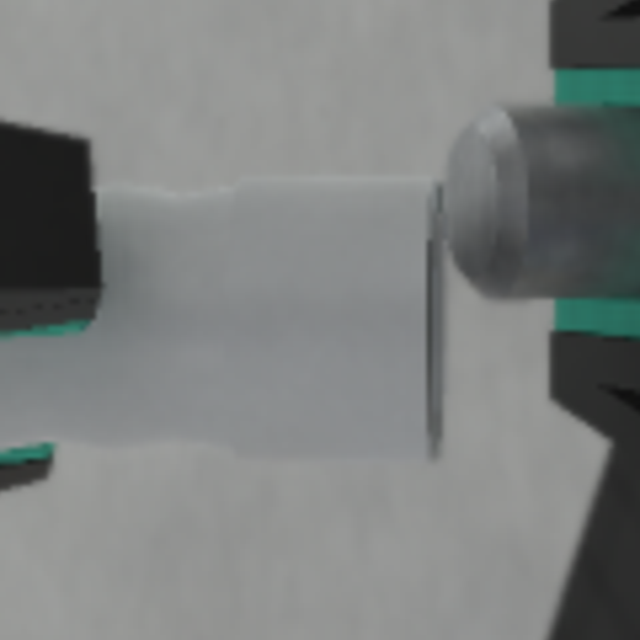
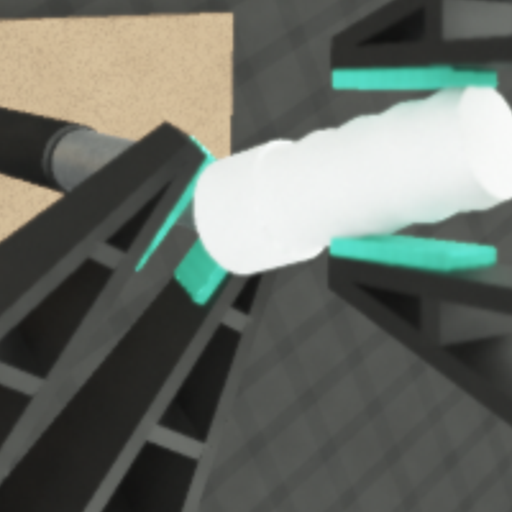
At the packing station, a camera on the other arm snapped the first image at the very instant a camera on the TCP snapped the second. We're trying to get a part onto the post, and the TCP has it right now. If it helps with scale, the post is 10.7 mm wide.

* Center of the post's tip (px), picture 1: [470, 203]
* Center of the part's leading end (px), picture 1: [439, 319]
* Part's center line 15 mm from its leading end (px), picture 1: [153, 317]
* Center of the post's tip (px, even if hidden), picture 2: [261, 208]
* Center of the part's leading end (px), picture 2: [234, 216]
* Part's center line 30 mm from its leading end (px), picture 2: [422, 160]
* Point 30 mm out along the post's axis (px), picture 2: [420, 250]
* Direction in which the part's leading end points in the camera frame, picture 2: [-0.76, 0.28, 0.59]
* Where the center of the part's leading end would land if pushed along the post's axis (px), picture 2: [221, 212]
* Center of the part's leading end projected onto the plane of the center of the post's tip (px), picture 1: [492, 317]
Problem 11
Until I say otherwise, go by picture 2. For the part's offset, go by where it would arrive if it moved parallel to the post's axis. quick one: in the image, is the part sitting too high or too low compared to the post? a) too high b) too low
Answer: b
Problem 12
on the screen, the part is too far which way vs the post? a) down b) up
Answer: a
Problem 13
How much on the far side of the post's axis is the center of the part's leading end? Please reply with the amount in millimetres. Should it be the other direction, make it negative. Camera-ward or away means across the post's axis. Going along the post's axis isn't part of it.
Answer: -6.4
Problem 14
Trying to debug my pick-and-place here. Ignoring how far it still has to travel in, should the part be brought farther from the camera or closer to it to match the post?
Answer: Farther
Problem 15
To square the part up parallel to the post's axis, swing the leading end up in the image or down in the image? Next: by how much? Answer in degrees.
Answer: Up, 23°
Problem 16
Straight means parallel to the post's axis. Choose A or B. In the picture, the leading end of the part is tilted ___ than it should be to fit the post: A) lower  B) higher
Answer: A
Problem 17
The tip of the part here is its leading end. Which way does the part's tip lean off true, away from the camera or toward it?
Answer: Toward
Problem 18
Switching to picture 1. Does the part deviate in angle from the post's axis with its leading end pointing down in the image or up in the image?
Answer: Down
